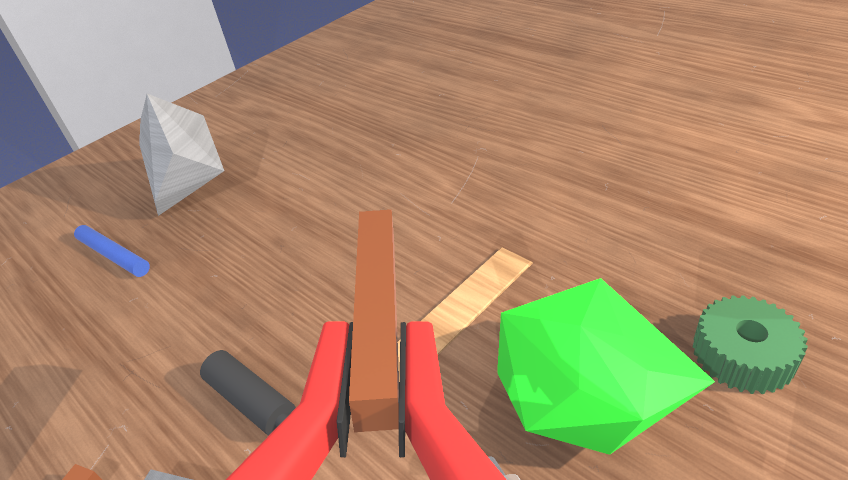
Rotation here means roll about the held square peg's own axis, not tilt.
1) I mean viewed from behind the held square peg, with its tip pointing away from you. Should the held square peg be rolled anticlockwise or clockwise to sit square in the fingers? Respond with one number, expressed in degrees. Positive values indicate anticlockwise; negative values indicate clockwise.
-3
